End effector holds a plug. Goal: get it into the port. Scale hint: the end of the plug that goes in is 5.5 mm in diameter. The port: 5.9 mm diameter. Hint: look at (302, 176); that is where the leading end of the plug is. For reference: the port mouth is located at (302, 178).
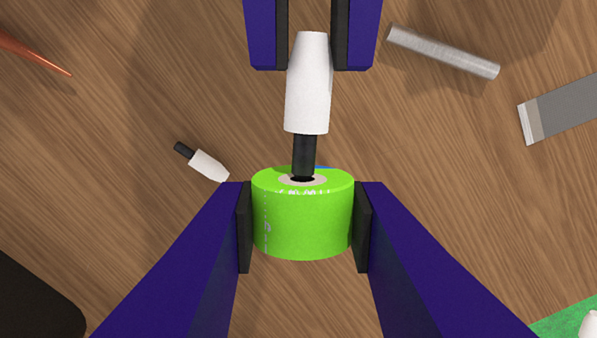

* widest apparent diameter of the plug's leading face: 16 px
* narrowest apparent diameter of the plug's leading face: 4 px
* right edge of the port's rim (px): (314, 179)
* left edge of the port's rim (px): (290, 178)
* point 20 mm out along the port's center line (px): (303, 93)
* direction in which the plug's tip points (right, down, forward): [-0.07, 0.96, 0.25]

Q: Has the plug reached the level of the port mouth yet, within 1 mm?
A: yes
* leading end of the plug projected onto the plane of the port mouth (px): (302, 178)
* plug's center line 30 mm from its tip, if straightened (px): (303, 44)

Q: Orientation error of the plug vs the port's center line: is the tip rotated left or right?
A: left

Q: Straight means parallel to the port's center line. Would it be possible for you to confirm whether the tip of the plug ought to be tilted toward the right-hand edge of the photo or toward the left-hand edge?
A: It ought to be tilted toward the right-hand edge.

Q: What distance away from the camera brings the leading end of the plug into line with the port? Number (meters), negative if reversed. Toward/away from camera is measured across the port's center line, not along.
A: 0.000
